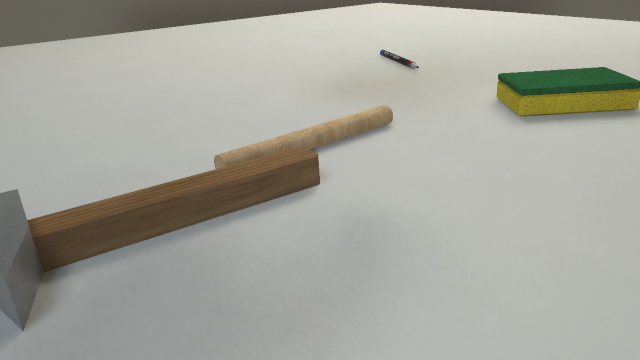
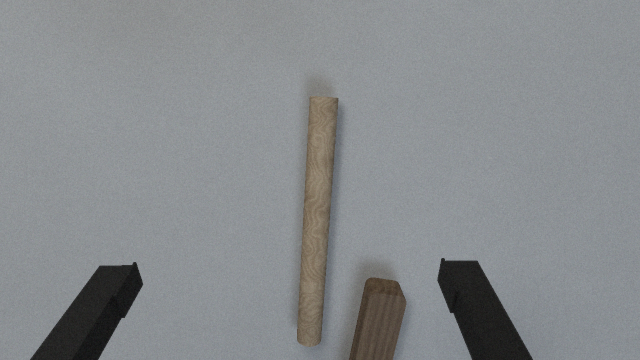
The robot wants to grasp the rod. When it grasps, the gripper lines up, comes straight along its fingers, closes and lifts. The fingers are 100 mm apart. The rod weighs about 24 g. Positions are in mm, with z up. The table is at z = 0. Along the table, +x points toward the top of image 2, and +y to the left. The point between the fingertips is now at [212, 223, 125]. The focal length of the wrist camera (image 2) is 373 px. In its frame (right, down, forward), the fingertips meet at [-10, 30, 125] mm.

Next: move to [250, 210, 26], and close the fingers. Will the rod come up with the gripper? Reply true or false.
false

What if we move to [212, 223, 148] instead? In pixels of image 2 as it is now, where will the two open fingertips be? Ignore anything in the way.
[100, 314] and [466, 309]

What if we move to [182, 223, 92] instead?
[182, 298] and [410, 295]

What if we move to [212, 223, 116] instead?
[151, 260] and [431, 257]
